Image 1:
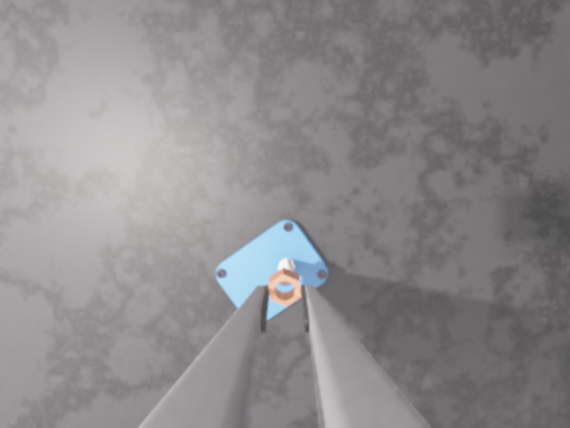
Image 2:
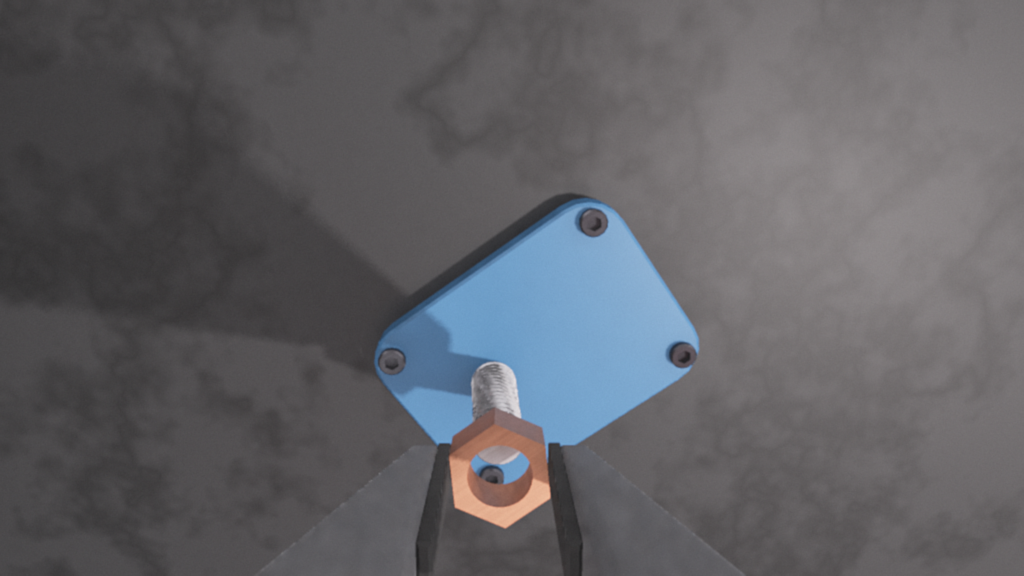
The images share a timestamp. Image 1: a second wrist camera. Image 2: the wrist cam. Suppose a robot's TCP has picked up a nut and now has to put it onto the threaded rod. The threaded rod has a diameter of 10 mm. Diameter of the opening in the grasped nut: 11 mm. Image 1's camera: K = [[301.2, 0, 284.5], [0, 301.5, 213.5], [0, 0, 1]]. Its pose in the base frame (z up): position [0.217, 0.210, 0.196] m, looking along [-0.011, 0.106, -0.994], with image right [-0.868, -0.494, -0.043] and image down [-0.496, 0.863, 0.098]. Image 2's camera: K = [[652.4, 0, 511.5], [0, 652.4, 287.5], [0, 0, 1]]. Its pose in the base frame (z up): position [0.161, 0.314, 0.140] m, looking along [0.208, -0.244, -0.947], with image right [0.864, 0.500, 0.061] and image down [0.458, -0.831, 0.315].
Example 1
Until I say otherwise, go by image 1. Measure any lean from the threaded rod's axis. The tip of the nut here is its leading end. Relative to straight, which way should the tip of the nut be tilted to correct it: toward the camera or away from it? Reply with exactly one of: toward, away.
away

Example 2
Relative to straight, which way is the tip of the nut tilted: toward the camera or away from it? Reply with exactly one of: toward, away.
toward

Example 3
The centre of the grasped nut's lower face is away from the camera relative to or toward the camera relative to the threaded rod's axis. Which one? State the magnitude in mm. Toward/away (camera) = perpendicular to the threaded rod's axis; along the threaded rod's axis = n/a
away, 1 mm

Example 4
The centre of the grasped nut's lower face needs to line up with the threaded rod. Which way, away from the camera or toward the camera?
toward

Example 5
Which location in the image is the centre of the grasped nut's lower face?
(284, 282)

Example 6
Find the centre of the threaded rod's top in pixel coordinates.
(285, 278)

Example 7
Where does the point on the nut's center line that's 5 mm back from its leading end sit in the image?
(284, 287)

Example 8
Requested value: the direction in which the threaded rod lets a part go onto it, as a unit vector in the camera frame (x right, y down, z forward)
[0.04, -0.10, 0.99]

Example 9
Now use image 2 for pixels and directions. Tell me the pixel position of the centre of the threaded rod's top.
(498, 443)

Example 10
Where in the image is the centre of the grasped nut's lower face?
(500, 455)

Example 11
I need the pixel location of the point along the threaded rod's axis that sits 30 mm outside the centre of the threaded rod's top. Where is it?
(507, 555)

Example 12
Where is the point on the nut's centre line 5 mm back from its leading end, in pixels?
(500, 467)

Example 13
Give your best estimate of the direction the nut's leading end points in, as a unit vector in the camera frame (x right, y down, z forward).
[-0.02, -0.16, 0.99]

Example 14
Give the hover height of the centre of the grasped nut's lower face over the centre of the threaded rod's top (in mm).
6 mm

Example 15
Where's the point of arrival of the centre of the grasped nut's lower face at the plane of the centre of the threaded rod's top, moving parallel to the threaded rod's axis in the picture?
(498, 439)

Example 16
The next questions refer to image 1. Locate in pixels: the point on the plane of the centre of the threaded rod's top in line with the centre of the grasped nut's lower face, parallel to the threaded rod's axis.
(285, 279)
